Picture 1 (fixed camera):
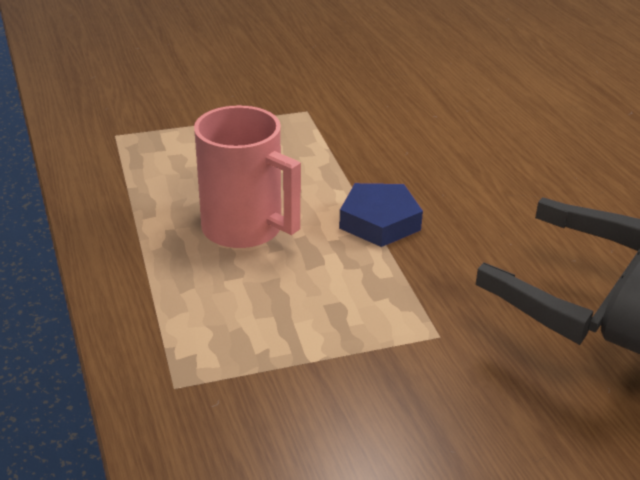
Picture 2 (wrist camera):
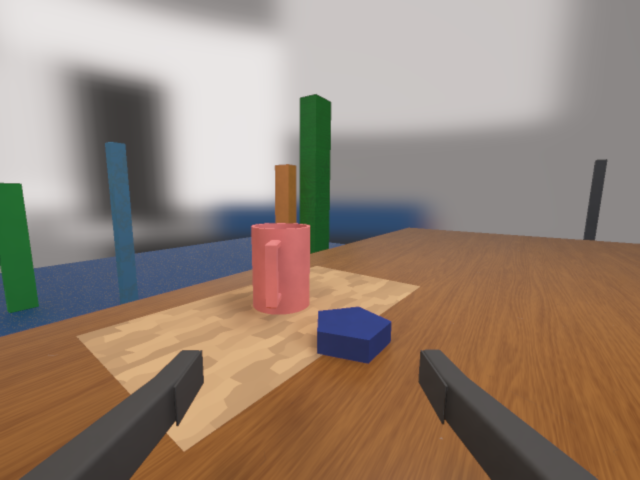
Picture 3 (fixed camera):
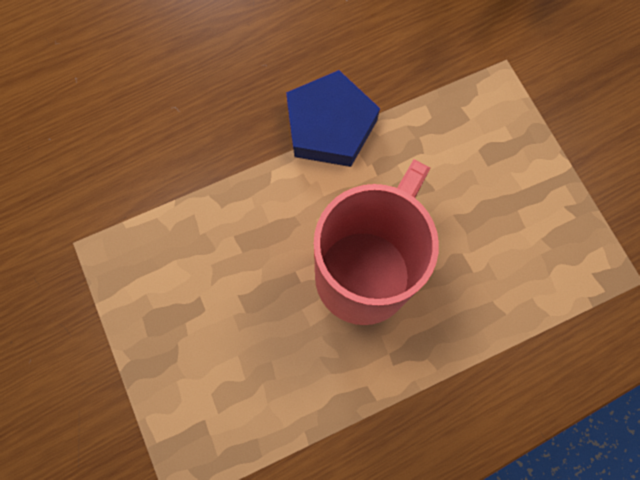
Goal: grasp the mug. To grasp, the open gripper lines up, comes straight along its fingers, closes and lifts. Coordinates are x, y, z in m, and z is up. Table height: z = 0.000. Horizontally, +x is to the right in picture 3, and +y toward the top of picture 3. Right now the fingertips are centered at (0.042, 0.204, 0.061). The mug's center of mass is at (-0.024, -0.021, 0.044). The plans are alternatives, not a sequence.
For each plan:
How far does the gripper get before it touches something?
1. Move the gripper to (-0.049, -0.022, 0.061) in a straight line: About 0.212 m
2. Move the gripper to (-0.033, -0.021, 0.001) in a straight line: About 0.108 m
